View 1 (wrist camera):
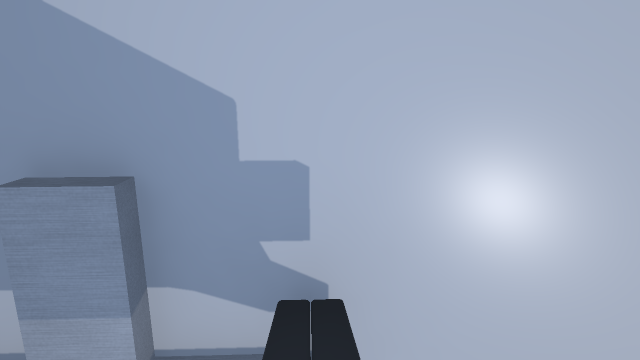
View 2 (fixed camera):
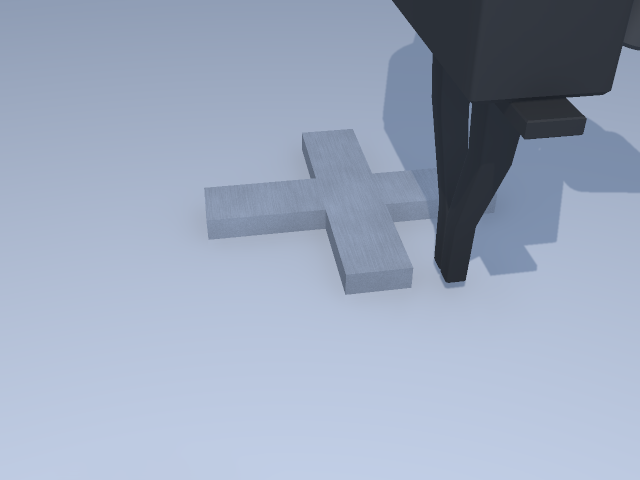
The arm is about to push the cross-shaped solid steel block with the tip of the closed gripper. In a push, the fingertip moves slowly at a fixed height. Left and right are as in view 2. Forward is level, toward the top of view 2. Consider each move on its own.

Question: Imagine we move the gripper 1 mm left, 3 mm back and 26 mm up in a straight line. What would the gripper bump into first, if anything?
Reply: Nothing

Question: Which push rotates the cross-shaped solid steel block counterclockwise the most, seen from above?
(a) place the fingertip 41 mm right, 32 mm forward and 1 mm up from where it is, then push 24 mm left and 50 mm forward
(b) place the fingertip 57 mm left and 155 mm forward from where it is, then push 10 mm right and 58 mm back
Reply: (a)

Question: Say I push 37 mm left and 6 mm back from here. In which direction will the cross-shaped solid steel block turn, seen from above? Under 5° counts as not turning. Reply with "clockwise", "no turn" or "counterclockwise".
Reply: clockwise
